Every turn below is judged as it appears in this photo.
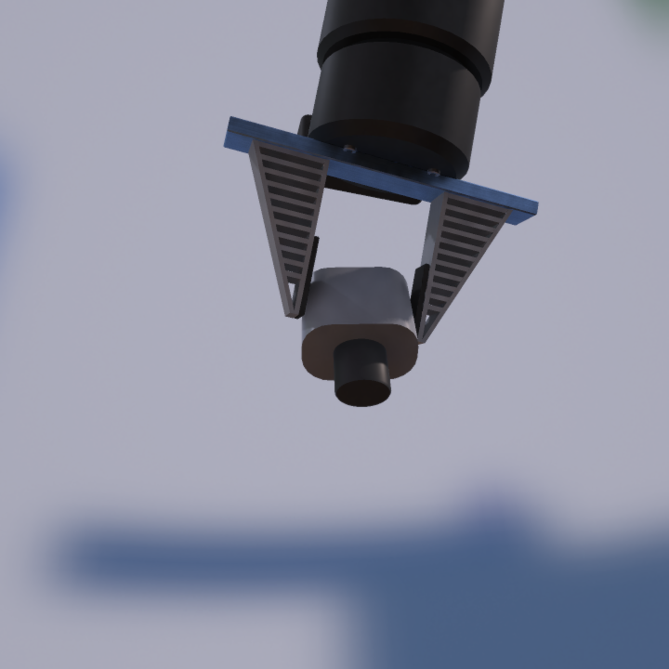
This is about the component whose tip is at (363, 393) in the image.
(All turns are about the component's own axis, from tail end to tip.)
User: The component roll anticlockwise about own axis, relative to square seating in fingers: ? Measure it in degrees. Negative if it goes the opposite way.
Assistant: 17
